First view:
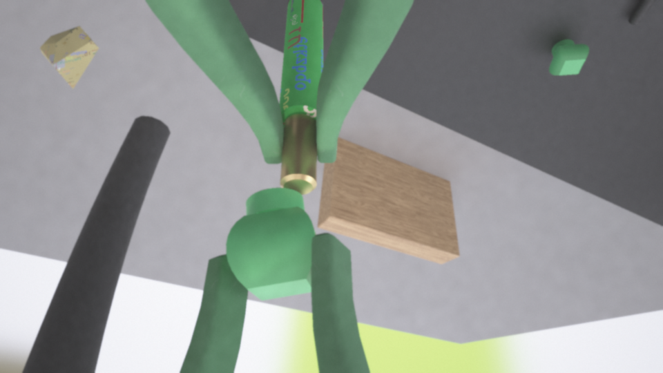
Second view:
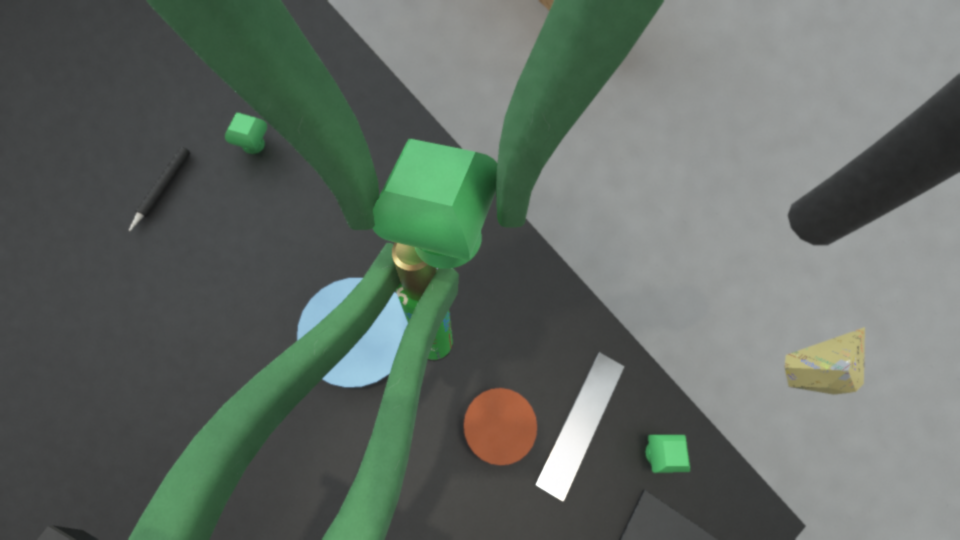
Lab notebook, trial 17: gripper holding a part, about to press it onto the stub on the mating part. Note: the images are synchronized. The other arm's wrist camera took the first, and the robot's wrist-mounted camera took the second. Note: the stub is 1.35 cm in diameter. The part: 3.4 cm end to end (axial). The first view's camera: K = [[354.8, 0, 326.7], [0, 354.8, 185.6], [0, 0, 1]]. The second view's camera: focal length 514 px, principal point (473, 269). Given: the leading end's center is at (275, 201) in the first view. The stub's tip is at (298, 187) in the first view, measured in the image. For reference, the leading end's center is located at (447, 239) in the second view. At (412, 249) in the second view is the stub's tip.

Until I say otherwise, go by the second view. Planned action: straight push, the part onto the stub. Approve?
Not yet. Swing the part's back end 4.6° right and 7.1° closer to the camera, pivoting on its leading end. Move the part 11.7 mm left and 0.7 mm closer to the camera. Then push it straight on.
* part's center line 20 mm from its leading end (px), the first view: (279, 251)
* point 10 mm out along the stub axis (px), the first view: (297, 211)
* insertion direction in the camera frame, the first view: [-0.01, -0.84, 0.54]
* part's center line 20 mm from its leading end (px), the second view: (438, 202)
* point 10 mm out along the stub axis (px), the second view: (408, 235)
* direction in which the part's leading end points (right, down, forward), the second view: [0.09, 0.48, 0.87]
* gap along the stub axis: 1.7 mm
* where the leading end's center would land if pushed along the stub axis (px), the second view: (448, 241)
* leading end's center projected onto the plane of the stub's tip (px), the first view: (275, 197)
